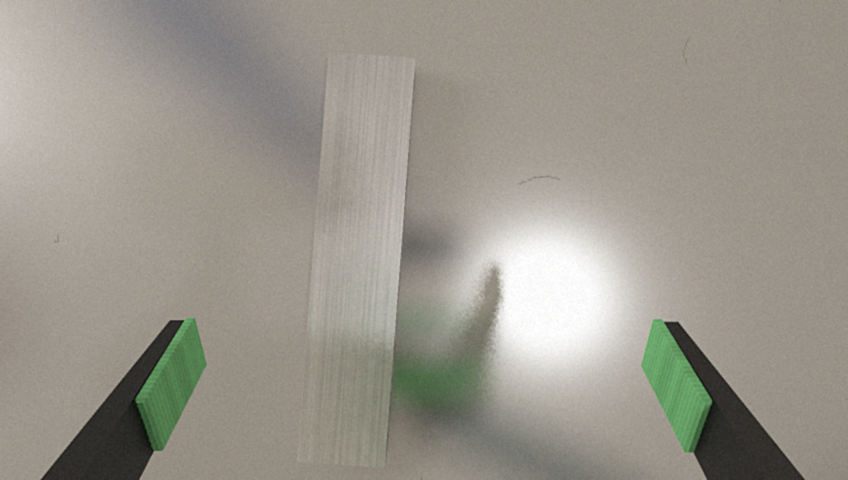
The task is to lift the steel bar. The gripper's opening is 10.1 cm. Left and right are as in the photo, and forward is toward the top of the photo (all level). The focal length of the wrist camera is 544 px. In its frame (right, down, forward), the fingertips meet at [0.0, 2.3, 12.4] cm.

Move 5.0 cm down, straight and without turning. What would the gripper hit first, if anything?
Nothing

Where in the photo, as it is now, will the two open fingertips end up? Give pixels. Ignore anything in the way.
[265, 313] and [582, 314]

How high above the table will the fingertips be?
4.7 cm

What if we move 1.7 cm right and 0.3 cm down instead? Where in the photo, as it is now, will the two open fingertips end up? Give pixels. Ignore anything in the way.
[279, 338] and [713, 339]

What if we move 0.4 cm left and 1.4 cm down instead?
[207, 331] and [605, 332]

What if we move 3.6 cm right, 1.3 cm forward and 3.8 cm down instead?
[373, 275] and [713, 276]

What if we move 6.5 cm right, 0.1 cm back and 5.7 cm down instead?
[467, 315] and [771, 315]

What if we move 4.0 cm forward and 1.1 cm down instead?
[220, 173] and [627, 174]

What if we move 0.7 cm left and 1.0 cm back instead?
[170, 382] and [614, 384]

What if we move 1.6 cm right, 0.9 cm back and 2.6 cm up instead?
[229, 414] and [792, 416]
